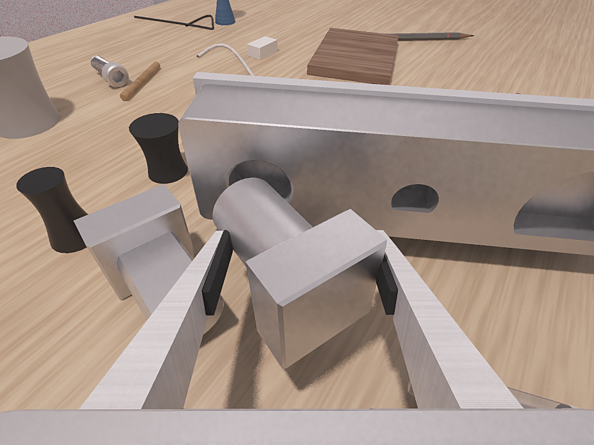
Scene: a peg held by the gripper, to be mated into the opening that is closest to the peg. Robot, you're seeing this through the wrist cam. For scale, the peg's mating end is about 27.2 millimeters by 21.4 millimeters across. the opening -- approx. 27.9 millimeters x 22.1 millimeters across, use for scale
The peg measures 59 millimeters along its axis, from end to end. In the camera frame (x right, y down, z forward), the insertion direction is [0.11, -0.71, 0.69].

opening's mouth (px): (259, 188)
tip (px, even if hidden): (242, 205)
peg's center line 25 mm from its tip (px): (275, 243)
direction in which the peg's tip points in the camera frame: [-0.57, -0.57, 0.59]
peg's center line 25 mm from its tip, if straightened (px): (227, 253)
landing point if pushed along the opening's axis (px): (249, 182)
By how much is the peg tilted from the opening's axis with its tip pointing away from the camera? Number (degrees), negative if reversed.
16
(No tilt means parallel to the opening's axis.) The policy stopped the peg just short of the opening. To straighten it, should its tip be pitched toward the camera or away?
Its tip should be pitched toward the camera.
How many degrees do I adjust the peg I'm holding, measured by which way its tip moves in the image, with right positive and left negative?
38°
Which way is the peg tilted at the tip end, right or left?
Left
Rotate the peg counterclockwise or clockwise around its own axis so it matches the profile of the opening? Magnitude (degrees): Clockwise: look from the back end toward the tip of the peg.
1° clockwise
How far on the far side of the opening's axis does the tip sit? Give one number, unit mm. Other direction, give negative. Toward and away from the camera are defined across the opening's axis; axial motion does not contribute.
-1.5
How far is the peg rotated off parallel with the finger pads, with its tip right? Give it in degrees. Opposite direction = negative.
-35
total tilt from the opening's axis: 41°
